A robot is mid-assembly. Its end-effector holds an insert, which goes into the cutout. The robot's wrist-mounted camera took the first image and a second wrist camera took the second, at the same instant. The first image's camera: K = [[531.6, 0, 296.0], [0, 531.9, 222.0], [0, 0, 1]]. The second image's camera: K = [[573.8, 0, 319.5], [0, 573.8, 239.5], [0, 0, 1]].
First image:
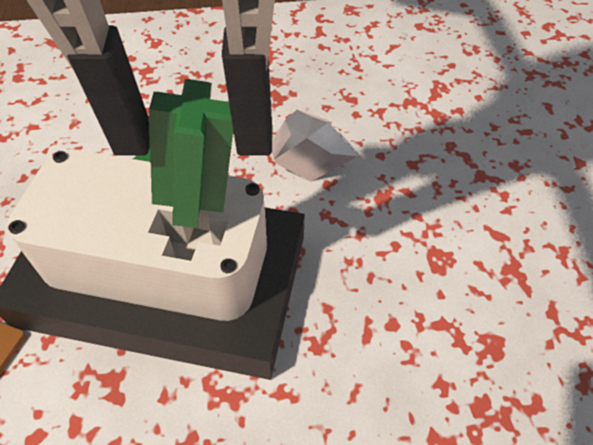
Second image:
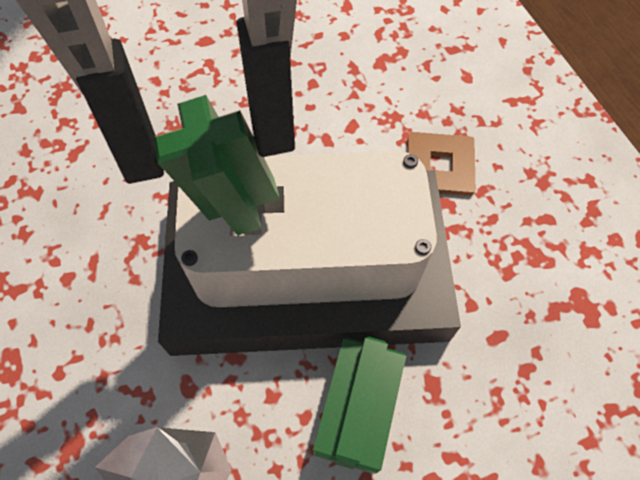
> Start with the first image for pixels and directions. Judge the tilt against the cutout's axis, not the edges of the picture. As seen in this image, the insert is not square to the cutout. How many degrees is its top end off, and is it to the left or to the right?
11 degrees, to the right

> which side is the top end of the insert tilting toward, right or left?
right

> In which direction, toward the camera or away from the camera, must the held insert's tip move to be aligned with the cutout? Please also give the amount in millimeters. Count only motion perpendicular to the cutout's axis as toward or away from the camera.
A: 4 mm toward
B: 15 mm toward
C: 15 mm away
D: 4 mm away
A

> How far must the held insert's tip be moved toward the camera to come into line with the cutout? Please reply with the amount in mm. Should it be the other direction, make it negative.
+4

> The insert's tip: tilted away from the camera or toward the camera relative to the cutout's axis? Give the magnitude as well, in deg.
Toward, 1°

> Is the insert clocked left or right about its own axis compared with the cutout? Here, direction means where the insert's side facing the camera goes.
Right

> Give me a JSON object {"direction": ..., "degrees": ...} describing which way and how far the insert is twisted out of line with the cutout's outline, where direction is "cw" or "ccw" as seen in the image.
{"direction": "ccw", "degrees": 11}

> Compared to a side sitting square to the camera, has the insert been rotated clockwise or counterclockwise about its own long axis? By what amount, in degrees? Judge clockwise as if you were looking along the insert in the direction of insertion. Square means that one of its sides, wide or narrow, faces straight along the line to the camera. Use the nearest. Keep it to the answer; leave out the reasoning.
Clockwise, 5°

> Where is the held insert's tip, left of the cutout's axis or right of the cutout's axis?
Right

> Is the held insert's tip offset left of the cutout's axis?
No

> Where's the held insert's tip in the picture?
x=189, y=201

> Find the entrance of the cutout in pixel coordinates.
x=188, y=227

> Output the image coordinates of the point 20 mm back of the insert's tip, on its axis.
x=191, y=162

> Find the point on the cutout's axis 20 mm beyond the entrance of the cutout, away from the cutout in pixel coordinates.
x=179, y=193

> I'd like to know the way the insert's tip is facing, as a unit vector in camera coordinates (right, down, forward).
[-0.19, 0.62, 0.76]

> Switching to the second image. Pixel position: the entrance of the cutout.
x=245, y=200

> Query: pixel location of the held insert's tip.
x=242, y=200

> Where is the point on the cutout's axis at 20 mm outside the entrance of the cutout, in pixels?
x=239, y=170

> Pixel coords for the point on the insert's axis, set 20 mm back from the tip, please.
x=225, y=175

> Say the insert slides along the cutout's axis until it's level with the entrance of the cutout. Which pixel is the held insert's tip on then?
x=245, y=213

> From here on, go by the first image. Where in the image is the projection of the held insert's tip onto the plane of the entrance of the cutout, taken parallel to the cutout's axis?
x=192, y=216
